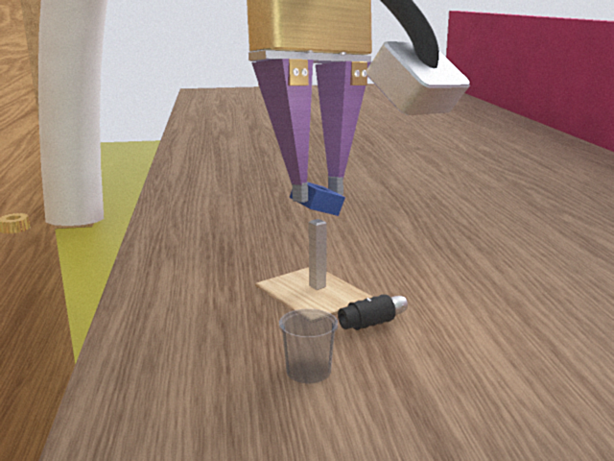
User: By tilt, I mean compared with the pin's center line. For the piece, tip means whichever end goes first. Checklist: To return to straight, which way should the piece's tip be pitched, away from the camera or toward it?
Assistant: The tip should be pitched 11° away from the camera.

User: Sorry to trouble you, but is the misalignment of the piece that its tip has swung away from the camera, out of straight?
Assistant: No

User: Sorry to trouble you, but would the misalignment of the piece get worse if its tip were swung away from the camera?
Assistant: No

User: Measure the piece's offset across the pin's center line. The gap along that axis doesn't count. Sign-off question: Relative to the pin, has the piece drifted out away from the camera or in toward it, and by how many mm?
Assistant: Out away from the camera, 3 mm

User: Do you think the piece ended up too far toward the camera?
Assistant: No

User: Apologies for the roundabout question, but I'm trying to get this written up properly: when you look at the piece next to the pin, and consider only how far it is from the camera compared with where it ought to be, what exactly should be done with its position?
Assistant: Move it closer to the camera

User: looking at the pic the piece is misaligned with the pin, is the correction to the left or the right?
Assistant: to the right

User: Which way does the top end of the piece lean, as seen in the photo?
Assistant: Right
